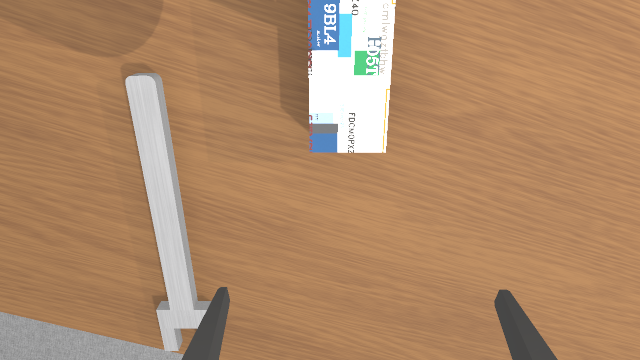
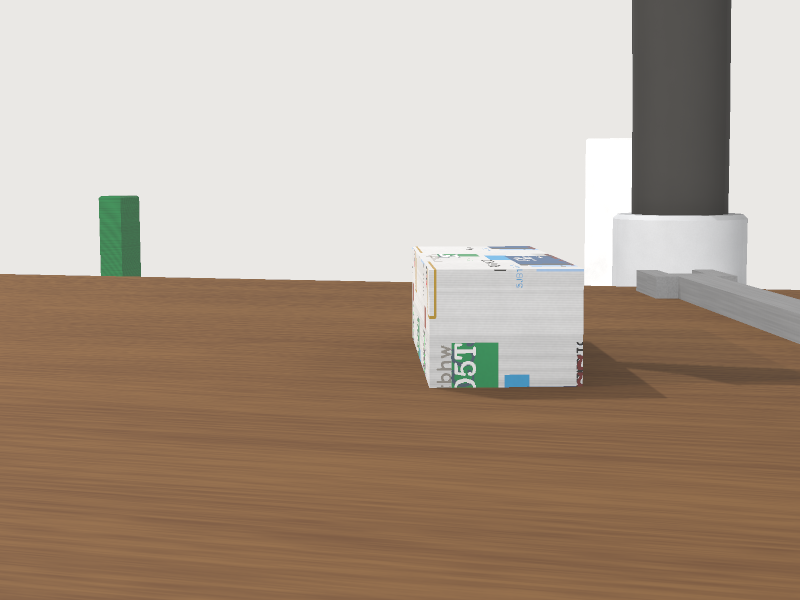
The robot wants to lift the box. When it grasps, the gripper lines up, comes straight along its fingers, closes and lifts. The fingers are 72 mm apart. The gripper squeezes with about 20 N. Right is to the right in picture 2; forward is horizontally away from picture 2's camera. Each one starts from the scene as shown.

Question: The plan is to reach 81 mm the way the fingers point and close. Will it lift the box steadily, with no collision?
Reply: No.

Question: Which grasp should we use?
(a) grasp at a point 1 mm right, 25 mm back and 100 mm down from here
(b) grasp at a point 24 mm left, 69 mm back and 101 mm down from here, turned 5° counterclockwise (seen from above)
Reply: (a)

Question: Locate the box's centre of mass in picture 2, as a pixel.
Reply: (486, 307)

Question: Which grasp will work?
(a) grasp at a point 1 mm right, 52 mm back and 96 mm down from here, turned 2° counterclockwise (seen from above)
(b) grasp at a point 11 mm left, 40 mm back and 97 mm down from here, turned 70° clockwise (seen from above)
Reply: (a)
